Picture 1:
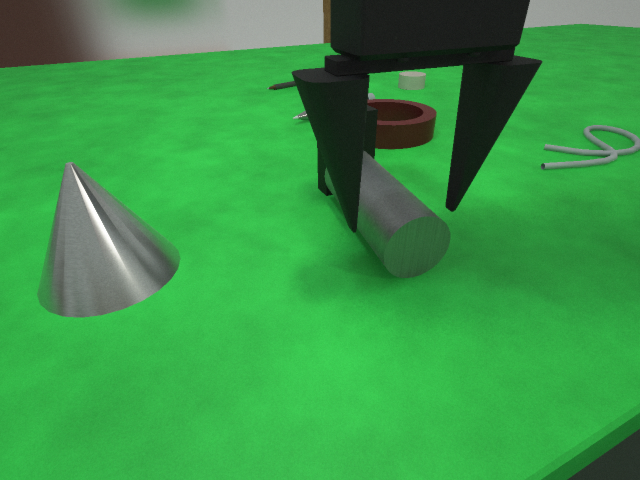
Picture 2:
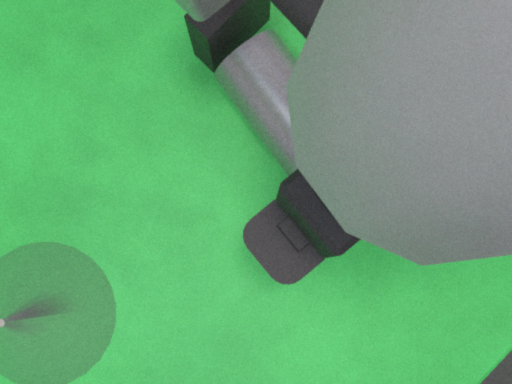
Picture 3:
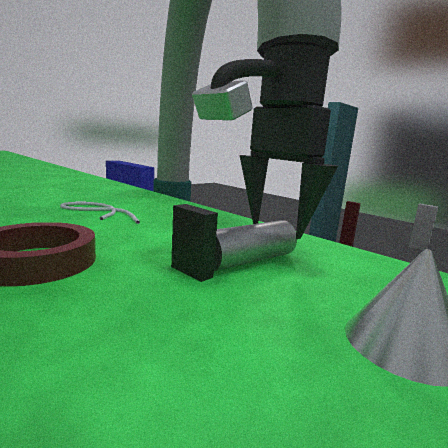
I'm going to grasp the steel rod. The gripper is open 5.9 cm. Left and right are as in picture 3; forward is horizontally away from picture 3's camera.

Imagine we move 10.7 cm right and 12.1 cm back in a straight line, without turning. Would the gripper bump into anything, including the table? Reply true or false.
true
